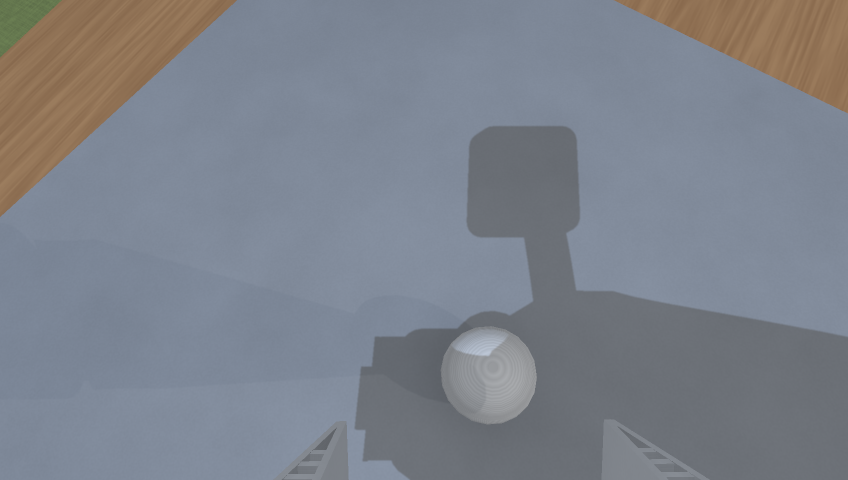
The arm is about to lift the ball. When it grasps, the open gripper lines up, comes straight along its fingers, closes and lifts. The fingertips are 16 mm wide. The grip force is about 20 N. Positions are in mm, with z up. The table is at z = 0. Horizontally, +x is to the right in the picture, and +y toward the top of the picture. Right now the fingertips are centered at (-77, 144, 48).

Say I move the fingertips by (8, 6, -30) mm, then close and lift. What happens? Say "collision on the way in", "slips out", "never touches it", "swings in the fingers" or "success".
slips out
